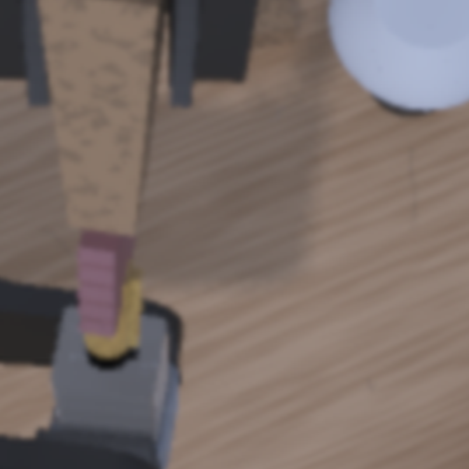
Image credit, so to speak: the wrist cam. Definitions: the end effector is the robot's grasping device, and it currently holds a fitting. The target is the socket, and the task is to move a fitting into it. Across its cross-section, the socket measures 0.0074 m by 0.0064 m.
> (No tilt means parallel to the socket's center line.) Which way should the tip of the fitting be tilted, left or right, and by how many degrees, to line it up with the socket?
Right, 3 degrees
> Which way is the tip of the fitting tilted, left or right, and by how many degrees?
Left, 3 degrees
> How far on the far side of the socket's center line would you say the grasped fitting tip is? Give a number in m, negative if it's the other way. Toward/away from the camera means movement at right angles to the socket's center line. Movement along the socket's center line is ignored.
-0.003
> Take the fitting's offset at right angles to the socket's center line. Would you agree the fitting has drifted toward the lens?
Yes
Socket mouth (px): (108,350)
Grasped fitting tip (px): (107,336)
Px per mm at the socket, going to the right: 7.4
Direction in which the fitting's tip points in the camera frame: [-0.01, 0.49, 0.87]
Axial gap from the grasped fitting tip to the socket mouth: 0.009 m
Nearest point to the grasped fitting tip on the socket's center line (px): (105,316)
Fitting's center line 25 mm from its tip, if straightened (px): (96,229)
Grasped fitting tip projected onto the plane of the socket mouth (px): (111,370)
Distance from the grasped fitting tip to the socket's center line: 0.003 m
